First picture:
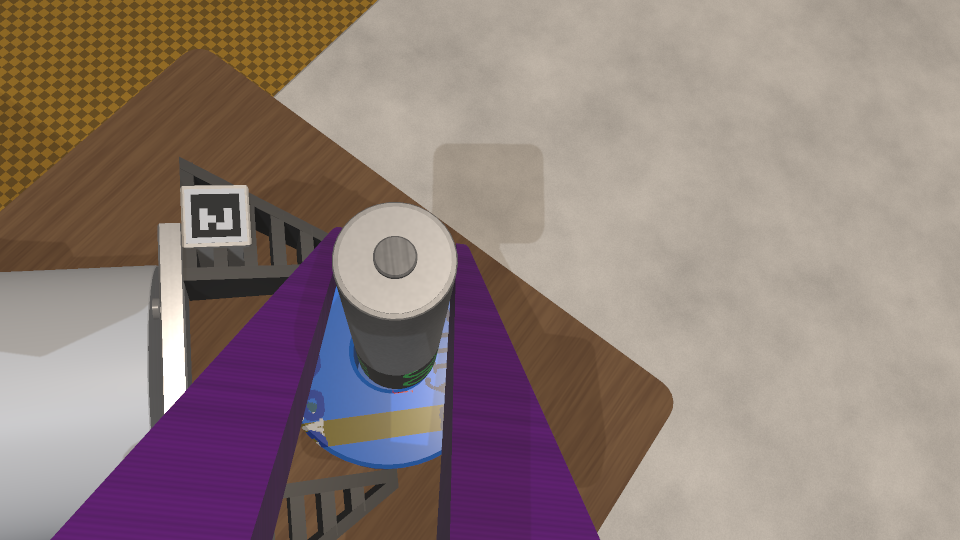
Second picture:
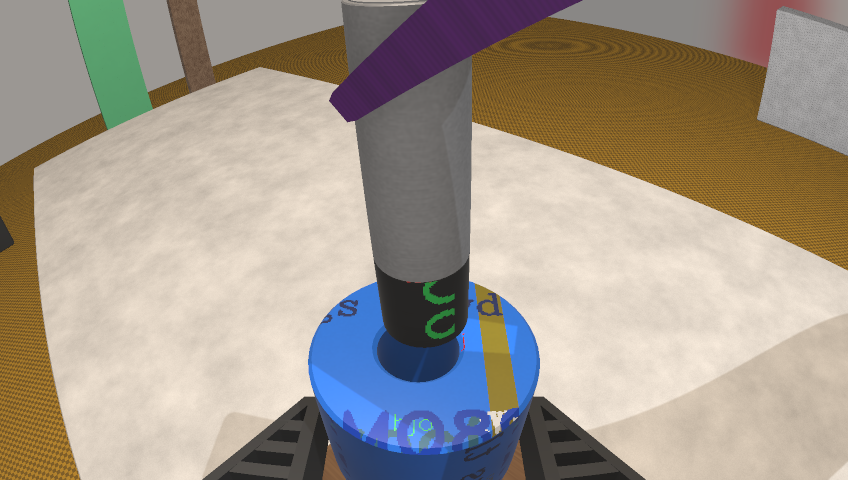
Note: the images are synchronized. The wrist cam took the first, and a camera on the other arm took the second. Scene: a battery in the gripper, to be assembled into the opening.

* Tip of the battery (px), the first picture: (397, 349)
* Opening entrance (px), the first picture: (392, 350)
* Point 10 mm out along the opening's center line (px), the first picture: (393, 342)
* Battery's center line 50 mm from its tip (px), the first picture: (395, 288)
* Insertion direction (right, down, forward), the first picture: [-0.13, 0.27, 0.95]
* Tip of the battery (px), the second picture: (425, 315)
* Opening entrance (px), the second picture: (418, 346)
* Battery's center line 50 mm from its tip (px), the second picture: (411, 89)
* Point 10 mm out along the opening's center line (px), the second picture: (417, 315)
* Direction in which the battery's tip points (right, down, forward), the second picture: [0.04, 0.78, 0.62]
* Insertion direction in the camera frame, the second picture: [0.00, 0.80, 0.60]
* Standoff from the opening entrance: 9.2 mm
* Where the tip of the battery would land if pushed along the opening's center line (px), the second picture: (425, 343)
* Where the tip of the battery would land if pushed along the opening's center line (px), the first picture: (396, 356)
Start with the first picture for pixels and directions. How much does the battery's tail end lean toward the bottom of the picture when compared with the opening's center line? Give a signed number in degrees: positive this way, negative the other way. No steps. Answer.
-2
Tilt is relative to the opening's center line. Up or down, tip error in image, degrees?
Down 2°
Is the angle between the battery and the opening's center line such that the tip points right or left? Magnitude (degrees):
Right, 2 deg
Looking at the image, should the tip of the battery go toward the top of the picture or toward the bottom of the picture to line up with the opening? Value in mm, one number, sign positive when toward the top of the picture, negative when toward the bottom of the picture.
1.5
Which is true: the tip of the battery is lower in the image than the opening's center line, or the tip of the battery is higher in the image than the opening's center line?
Lower
